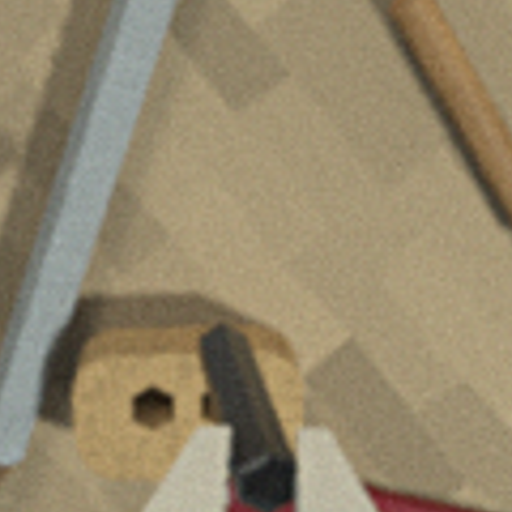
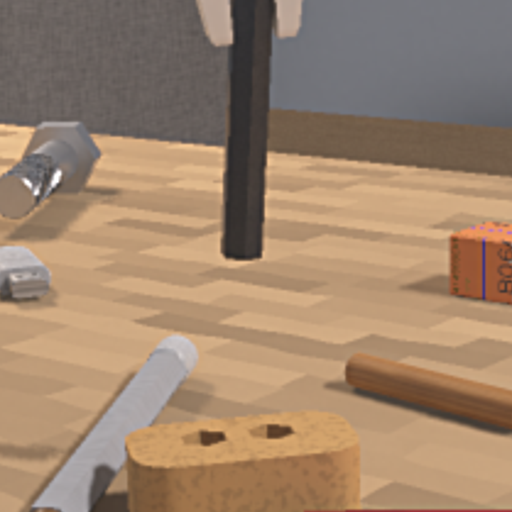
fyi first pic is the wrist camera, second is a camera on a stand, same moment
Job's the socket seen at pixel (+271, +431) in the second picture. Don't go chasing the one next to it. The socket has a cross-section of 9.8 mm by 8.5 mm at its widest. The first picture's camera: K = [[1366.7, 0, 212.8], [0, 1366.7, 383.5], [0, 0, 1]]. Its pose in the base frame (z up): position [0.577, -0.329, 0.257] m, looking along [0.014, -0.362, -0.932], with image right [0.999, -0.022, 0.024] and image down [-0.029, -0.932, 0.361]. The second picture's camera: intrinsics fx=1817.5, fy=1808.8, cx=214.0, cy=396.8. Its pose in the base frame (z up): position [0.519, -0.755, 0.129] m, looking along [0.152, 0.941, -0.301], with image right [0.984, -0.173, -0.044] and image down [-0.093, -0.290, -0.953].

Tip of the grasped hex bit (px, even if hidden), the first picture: x=222, y=346
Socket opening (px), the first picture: x=222, y=406
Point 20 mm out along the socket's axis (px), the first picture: x=225, y=448
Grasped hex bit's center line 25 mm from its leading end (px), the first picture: x=241, y=402
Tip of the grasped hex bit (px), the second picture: x=241, y=257
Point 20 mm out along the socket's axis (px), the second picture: x=268, y=332
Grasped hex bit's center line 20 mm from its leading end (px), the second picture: x=245, y=158
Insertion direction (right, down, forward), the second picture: [0.04, 0.95, 0.30]
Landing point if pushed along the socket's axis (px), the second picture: x=246, y=398
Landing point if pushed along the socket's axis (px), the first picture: x=217, y=292
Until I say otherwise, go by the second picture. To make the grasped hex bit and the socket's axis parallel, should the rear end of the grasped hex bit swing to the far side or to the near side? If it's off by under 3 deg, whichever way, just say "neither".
neither
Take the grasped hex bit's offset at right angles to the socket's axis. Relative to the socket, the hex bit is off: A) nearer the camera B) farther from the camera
B
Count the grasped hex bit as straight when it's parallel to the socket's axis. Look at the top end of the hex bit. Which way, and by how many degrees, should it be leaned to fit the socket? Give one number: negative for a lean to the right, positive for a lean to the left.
+5°
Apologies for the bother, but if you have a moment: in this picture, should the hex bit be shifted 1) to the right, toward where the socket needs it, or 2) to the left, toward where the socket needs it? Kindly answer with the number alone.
1
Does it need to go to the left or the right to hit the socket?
right
